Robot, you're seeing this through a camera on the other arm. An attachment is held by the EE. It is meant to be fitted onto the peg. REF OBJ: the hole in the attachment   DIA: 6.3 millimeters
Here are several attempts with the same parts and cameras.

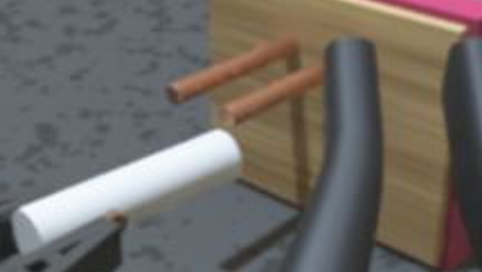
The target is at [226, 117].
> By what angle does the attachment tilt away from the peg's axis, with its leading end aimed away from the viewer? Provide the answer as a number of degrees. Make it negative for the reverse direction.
-4

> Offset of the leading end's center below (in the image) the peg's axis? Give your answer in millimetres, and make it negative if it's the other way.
8.5

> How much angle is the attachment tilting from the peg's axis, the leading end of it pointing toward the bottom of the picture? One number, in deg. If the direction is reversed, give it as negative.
4

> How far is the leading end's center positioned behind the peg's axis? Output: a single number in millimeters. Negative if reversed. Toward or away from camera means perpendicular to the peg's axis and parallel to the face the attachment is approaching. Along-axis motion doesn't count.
6.6

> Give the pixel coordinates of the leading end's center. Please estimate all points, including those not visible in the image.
[224, 155]

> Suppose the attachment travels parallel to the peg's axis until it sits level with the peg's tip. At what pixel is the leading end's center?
[227, 154]

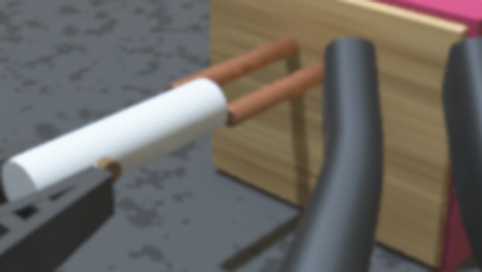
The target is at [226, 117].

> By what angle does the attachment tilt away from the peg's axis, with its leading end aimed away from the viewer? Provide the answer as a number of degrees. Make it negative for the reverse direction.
0

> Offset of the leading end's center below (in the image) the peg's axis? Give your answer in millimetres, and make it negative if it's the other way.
-4.9

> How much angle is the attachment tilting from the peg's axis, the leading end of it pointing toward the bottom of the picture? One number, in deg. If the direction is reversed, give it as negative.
0

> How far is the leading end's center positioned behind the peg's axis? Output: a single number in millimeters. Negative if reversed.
3.5

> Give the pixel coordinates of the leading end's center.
[208, 104]

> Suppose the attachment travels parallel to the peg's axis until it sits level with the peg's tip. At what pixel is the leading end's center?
[210, 103]

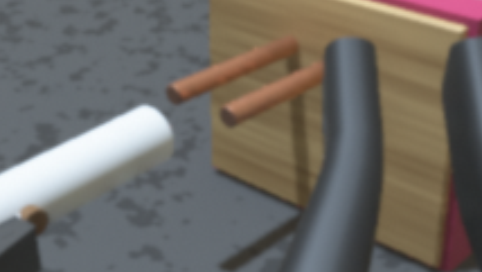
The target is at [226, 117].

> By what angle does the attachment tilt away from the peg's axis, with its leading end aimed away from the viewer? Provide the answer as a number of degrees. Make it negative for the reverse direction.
-1

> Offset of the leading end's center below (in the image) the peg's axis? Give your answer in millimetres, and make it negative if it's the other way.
-3.9

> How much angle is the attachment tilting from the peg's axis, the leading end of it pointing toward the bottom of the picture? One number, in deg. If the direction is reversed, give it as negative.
-2

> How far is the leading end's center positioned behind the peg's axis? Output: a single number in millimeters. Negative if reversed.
-2.5

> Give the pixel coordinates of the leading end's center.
[154, 133]

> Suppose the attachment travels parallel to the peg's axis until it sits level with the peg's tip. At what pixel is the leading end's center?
[226, 100]

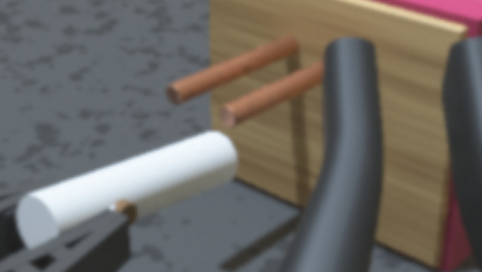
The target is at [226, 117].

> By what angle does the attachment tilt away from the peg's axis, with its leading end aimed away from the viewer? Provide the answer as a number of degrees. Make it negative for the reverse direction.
6

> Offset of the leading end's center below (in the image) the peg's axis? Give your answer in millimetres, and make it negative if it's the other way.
8.2

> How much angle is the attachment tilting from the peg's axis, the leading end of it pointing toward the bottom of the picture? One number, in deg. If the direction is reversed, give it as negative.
5

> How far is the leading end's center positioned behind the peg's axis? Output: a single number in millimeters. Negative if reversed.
7.1

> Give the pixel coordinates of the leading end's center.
[217, 157]

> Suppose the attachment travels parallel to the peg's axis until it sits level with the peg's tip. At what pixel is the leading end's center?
[225, 153]

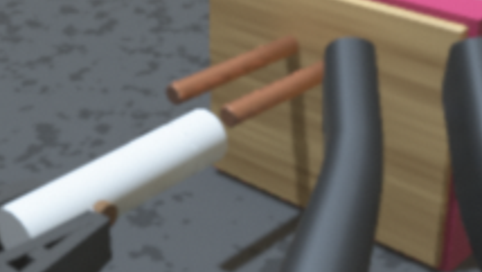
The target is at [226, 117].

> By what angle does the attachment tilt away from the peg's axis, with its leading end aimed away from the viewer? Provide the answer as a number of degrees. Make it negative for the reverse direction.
-1

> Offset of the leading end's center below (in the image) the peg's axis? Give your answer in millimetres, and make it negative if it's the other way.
1.9

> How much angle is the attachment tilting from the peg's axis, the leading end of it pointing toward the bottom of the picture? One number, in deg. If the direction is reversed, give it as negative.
-2

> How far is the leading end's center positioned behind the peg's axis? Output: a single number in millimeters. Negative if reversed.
1.5

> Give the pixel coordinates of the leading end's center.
[207, 134]

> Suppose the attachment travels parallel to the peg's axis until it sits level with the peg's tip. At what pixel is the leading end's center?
[226, 125]

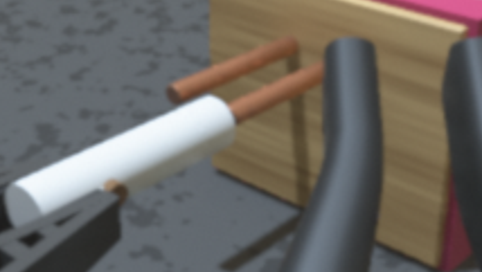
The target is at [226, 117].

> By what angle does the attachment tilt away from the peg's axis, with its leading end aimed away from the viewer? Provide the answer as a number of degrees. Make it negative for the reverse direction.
0

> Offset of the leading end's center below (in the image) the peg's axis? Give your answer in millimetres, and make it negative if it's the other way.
0.0

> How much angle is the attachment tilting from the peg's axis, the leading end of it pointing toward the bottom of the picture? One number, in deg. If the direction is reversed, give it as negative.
0

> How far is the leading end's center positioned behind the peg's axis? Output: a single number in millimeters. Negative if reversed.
0.0

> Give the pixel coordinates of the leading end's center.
[216, 122]

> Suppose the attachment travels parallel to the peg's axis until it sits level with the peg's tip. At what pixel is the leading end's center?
[226, 117]

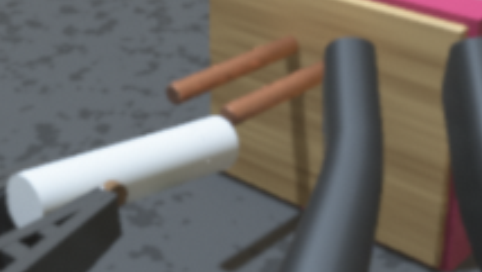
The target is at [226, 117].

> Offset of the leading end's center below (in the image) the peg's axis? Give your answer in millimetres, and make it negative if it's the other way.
5.0

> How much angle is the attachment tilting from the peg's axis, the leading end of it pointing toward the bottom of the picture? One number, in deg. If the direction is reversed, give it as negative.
7

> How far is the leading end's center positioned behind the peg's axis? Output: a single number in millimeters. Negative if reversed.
3.6

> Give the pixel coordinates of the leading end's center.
[220, 142]

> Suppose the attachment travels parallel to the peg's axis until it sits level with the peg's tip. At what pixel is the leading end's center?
[227, 139]

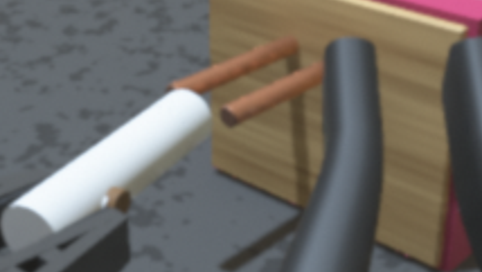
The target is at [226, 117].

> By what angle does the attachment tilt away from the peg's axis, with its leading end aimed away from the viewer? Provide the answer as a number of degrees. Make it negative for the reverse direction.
12

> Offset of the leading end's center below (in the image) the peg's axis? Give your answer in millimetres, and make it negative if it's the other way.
-4.3

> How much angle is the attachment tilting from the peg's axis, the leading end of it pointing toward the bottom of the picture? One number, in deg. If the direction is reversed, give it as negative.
-8

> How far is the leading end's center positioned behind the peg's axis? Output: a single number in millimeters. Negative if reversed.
-4.0

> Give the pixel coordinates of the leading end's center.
[188, 116]

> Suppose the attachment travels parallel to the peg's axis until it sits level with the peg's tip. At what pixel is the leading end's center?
[229, 97]
